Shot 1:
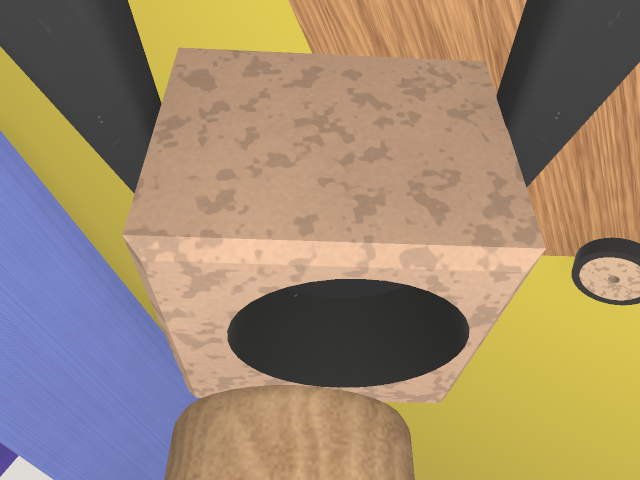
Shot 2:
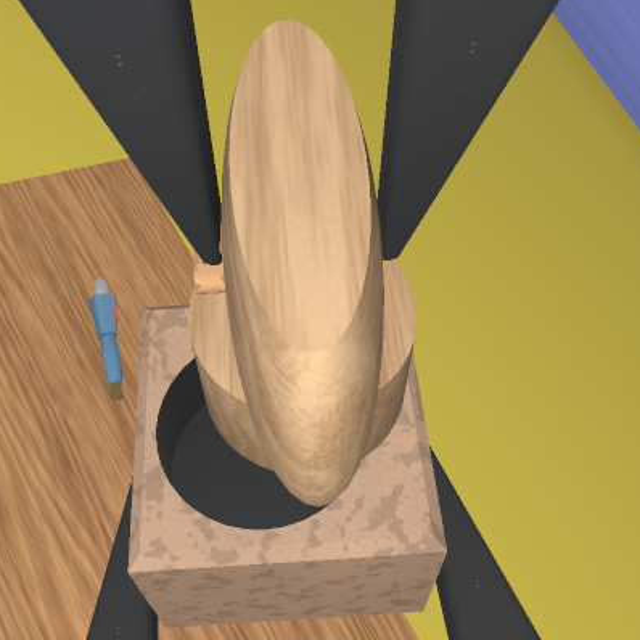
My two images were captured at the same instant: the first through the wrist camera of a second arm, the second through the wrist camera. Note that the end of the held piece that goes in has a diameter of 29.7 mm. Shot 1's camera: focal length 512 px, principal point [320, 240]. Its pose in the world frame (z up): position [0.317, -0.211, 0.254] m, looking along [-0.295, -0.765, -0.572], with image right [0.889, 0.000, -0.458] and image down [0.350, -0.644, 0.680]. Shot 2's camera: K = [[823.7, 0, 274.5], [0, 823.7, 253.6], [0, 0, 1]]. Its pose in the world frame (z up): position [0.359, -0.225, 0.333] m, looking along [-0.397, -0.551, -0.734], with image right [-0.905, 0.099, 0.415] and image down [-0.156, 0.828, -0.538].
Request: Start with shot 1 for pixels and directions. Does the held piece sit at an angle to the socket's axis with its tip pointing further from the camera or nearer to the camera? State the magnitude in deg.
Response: 0°
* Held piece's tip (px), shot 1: [293, 426]
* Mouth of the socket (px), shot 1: [347, 343]
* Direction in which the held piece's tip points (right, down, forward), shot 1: [0.01, -0.80, 0.60]
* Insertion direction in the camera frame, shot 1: [0.01, -0.80, 0.60]
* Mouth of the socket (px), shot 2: [260, 424]
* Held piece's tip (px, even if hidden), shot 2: [304, 383]
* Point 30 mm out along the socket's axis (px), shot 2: [247, 326]
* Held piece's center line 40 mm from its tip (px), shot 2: [299, 215]
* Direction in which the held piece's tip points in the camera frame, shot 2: [0.04, 0.59, 0.80]
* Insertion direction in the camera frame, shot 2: [0.05, 0.59, 0.80]
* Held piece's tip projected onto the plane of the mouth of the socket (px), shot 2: [305, 416]
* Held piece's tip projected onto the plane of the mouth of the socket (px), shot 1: [296, 344]
